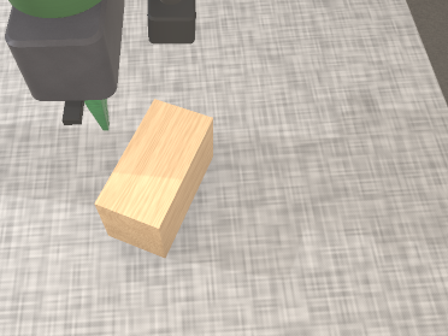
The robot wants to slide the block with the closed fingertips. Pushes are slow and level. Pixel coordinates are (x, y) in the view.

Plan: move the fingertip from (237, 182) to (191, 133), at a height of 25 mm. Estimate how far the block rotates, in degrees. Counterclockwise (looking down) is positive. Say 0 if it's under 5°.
21
